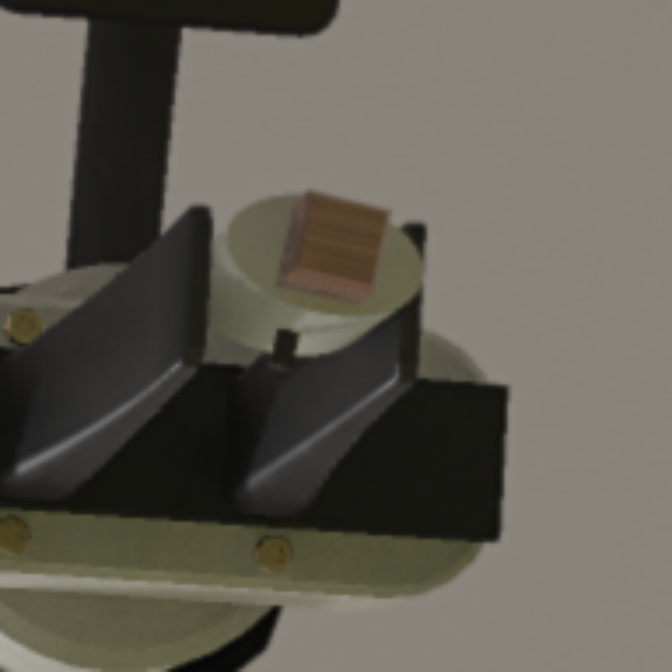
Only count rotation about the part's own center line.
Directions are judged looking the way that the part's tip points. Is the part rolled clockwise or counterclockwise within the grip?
counterclockwise
